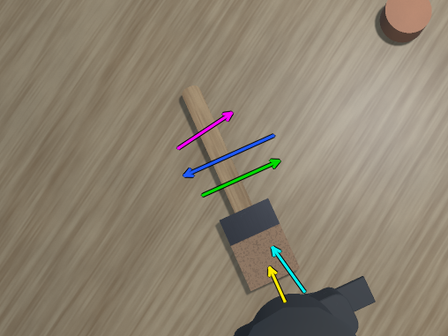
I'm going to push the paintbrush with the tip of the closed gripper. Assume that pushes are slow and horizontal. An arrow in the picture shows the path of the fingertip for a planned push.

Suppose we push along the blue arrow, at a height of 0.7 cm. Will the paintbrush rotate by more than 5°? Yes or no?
Yes
